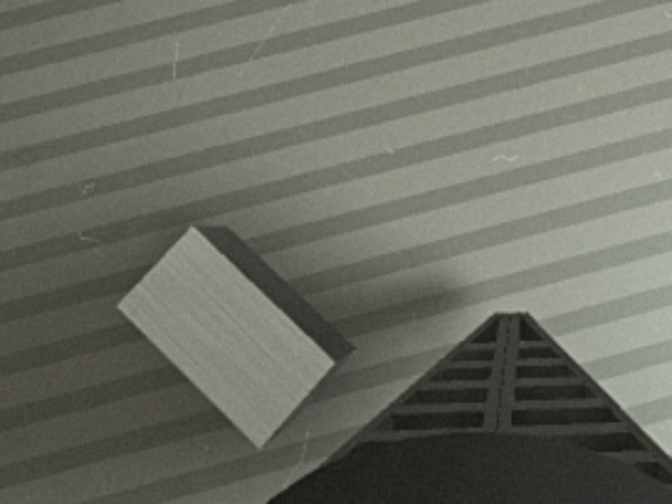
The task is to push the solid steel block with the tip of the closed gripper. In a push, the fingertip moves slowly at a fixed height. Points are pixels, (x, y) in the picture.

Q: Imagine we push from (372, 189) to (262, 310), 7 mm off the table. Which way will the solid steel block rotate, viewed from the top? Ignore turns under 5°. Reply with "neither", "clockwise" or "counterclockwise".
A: neither
